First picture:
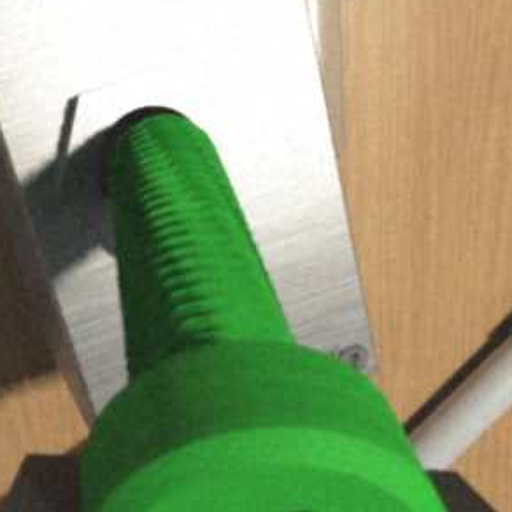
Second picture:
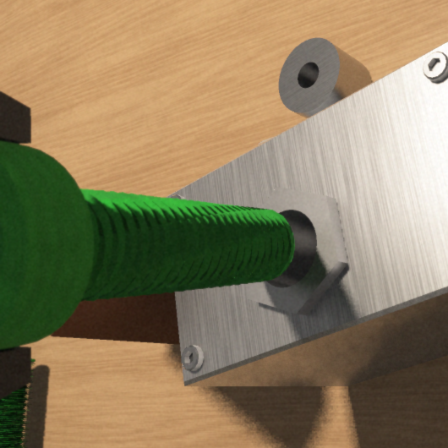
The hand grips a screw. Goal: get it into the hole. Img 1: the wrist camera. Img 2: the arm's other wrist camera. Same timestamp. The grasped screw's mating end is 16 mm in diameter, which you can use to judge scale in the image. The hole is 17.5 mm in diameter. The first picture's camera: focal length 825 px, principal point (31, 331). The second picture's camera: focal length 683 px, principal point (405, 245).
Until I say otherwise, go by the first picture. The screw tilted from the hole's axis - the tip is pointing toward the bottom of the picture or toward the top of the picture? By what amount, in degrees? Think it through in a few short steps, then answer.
Tip at (162, 166)
50 mm back along its center line: (212, 369)
If it were straight, that would be at (329, 229)
The difference has a component of 174.0 px toward the bottom of the picture
At about 11.24 px/mm, that's 174.0 / 11.24 = 15.5 mm
Its back end leans asin(15.5 / 50) = 18° that way, so its tip points toward the top of the picture
Final answer: 18 degrees up

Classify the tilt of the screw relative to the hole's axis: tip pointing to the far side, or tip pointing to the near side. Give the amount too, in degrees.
4 degrees to the far side

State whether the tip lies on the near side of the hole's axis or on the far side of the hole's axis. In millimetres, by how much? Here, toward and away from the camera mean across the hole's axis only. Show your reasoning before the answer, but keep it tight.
The first picture: tip at (162, 166), hole at (152, 163)
The second picture: tip at (262, 245), hole at (285, 248)
Let g be the gap along the axis, d the offset away from the first picture's camera, and s the offset downward in the first picture
s ≈ -0.2 mm
In the first picture it looks 1.5 mm out along the axis: 0.3 g + 0.96 d = 1.5
In the second picture it looks 4.9 mm out along the axis: 0.68 g - 0.11 d - 0.72 s = 4.9
Solving: g = 6.9 mm, d = -0.6 mm
Final answer: 0.6 mm to the near side

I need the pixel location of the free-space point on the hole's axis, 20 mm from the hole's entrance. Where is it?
(195, 180)

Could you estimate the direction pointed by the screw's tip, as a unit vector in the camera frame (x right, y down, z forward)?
[0.04, -0.54, 0.84]

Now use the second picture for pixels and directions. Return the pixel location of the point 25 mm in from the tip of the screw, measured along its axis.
(194, 245)

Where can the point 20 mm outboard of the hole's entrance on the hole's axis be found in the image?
(217, 231)

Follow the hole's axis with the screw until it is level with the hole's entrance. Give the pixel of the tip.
(284, 250)

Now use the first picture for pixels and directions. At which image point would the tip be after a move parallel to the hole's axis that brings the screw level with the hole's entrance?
(149, 161)

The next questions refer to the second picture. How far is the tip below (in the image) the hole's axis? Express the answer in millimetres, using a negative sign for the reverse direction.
0.5
